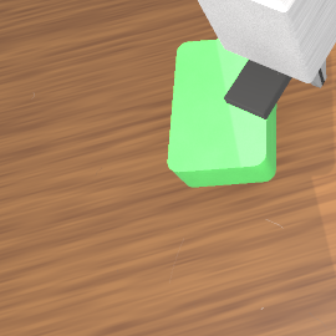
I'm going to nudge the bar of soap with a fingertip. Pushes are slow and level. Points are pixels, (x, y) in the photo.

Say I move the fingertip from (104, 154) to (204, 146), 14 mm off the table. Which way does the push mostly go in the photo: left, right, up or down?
right

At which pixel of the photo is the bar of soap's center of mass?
(226, 110)

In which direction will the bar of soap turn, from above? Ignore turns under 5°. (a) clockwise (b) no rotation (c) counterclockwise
c
